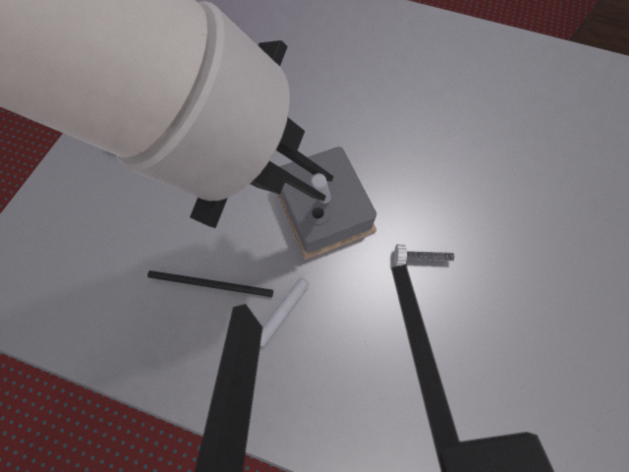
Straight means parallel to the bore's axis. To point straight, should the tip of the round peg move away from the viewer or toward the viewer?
toward

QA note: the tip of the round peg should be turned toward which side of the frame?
Left

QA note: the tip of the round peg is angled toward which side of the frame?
Right

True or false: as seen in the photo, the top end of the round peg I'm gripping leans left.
True

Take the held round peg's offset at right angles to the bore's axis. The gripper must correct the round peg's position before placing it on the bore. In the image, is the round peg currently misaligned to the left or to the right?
To the right

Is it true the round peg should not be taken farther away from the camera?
Yes

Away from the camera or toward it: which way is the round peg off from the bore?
away
